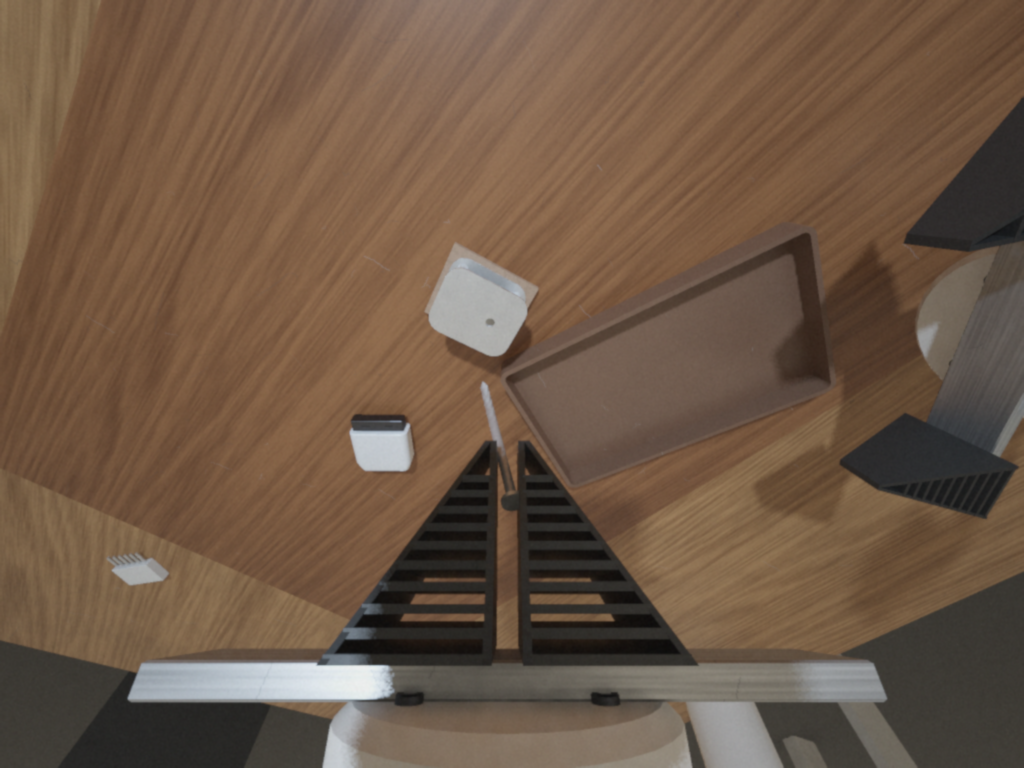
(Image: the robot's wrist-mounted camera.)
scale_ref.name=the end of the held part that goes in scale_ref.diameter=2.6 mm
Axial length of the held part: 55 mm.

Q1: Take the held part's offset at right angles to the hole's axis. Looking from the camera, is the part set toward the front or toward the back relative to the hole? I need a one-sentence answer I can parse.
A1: It is set toward the back.
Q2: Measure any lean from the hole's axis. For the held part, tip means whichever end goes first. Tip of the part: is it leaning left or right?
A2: Left.
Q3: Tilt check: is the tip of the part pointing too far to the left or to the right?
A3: left
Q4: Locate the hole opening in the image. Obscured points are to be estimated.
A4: [490, 322]
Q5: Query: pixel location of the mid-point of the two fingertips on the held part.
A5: [507, 451]
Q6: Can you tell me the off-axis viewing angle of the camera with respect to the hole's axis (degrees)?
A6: 21.4 degrees
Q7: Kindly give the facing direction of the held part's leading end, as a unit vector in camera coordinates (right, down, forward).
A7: [-0.18, -0.50, 0.84]
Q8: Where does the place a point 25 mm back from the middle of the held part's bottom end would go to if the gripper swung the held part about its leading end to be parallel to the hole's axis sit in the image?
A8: [478, 424]
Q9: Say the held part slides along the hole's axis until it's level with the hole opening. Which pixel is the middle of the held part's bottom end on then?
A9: [489, 326]
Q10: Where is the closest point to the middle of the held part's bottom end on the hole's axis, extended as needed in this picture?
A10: [484, 376]
